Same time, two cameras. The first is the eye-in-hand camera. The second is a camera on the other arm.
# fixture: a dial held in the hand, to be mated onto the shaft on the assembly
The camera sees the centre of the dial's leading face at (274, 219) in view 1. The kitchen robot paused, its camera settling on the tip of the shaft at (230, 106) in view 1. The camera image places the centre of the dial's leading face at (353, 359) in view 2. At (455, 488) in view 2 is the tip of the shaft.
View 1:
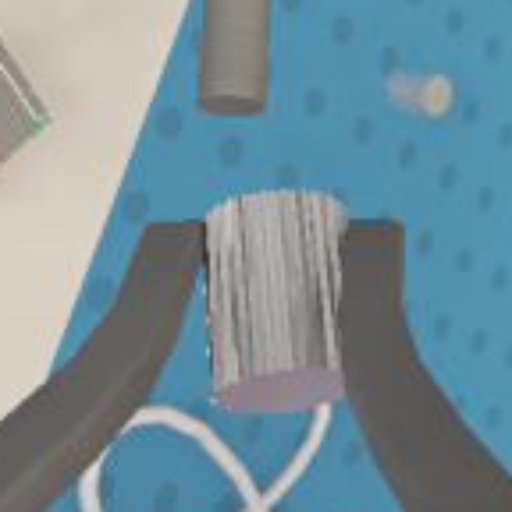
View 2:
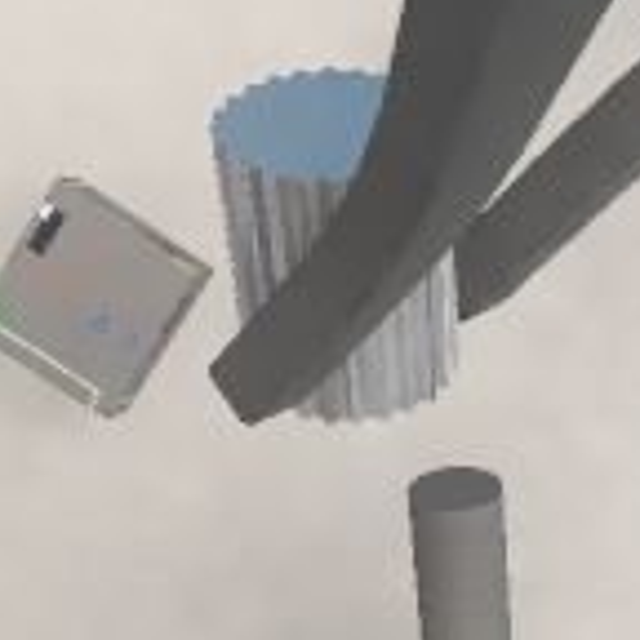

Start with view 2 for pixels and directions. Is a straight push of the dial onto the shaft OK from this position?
Not yet. Tilt the dial's tail end 12.7° away from the viewer, pivoting on its leading end. Move the dial 7.2 mm to the right. Then push it straight on.
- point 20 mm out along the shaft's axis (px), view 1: (220, 277)
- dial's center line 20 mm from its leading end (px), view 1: (289, 387)
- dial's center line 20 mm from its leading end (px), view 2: (332, 128)
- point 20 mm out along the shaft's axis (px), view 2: (438, 260)
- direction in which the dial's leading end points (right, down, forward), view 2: [-0.06, 0.72, 0.69]
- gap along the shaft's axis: 12.2 mm
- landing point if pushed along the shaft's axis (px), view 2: (368, 494)
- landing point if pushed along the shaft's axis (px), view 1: (278, 120)
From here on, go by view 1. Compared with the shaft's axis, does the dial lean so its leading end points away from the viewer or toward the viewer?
away
